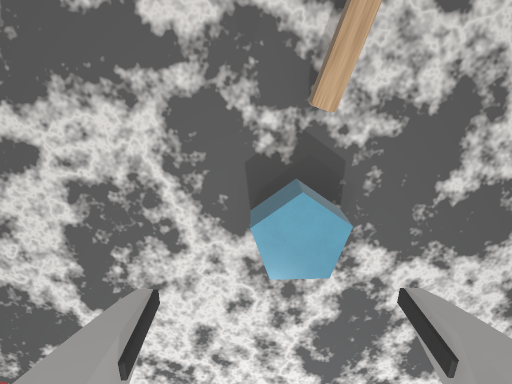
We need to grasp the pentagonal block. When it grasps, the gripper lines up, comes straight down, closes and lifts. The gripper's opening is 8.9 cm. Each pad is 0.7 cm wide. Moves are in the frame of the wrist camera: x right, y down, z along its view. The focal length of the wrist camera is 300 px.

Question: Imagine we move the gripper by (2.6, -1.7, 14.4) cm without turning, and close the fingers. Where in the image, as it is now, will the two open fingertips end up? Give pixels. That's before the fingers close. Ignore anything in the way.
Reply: (244, 216) and (348, 216)

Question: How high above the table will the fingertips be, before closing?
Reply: 0.8 cm

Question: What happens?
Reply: It's held firmly, and lifts cleanly.

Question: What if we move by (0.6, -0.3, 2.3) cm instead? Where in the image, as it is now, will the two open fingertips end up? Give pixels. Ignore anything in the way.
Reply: (189, 272) and (387, 271)

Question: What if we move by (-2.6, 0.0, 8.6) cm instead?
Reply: (161, 250) and (296, 250)

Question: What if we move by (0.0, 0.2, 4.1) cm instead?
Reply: (185, 272) and (359, 271)

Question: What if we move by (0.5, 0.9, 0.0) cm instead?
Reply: (171, 320) and (410, 319)
